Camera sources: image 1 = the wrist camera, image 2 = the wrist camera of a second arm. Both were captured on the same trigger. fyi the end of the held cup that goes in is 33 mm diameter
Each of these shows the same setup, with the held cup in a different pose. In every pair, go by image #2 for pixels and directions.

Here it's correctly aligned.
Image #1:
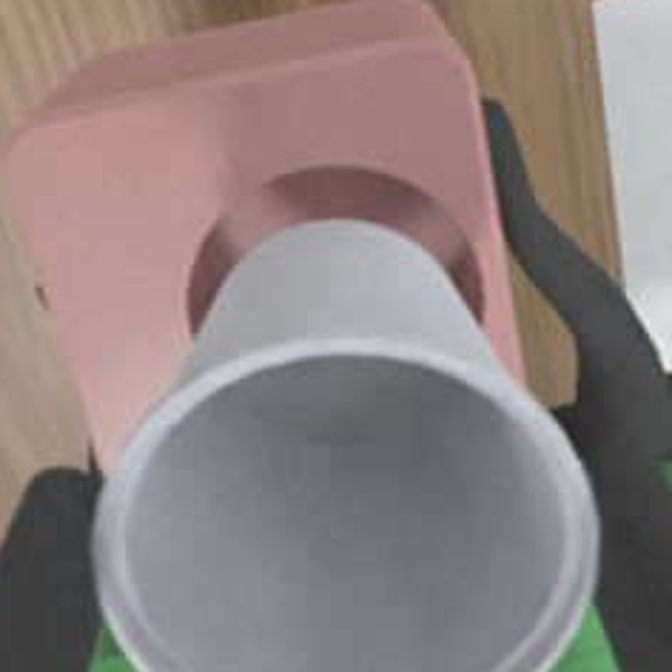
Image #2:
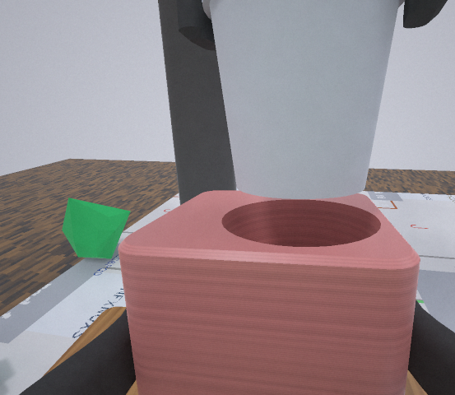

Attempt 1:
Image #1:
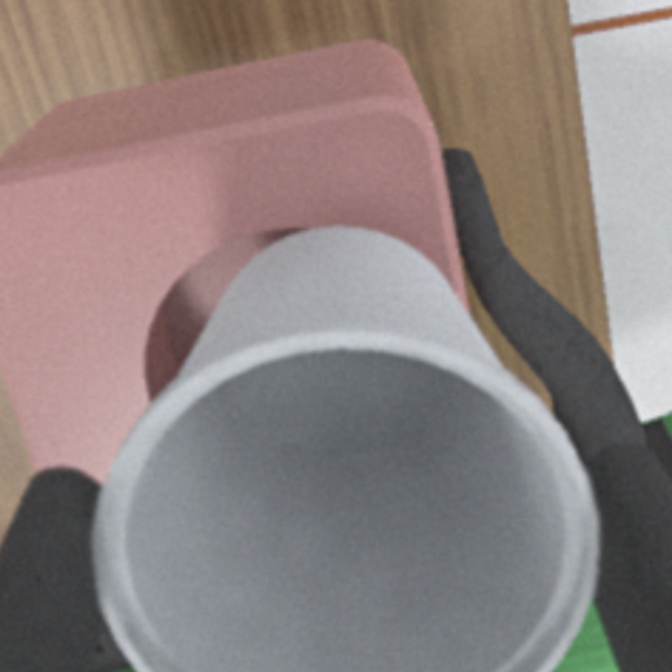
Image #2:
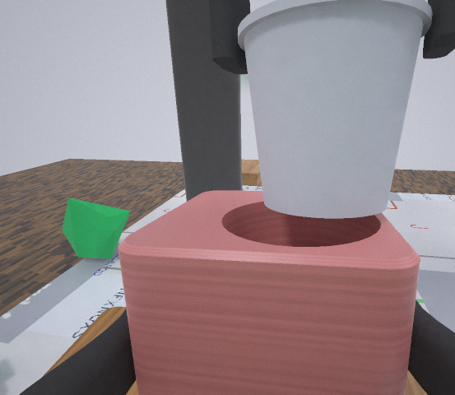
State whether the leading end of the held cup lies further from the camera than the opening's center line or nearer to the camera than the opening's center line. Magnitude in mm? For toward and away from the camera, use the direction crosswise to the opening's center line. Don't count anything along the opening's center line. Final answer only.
Further, 4.3 mm

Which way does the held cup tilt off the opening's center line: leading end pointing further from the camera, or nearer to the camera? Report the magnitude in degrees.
Nearer, 1.3 deg

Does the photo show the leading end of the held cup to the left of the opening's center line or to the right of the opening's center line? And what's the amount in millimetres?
Right, 6.5 mm

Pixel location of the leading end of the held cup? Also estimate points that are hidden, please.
(323, 202)
